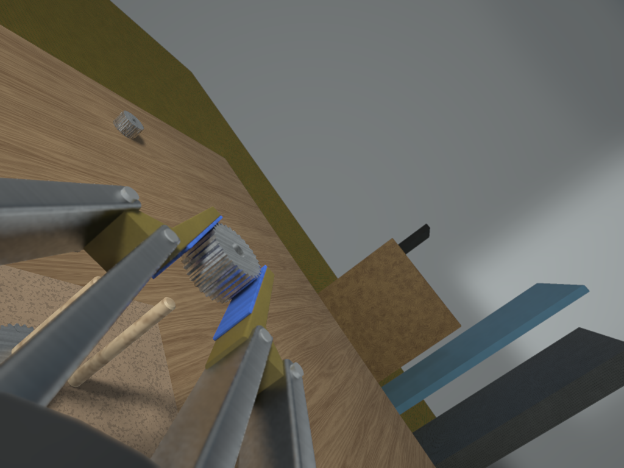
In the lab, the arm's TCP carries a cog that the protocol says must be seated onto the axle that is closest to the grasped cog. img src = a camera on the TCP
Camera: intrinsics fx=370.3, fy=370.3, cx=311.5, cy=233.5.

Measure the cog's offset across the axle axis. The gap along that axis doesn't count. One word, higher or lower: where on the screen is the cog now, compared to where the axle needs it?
lower
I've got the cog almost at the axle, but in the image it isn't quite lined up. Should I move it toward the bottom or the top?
top
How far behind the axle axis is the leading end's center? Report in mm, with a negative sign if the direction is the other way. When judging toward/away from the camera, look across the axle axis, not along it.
-10
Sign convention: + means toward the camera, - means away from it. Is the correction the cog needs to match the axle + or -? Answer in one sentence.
The correction is -.
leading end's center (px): [207, 275]
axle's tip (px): [170, 302]
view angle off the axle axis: 58.1°
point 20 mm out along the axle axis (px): [203, 275]
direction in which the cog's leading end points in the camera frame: [-0.78, 0.61, 0.17]
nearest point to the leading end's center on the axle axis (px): [213, 267]
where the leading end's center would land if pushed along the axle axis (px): [161, 312]
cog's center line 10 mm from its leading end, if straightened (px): [225, 260]
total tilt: 0.0°
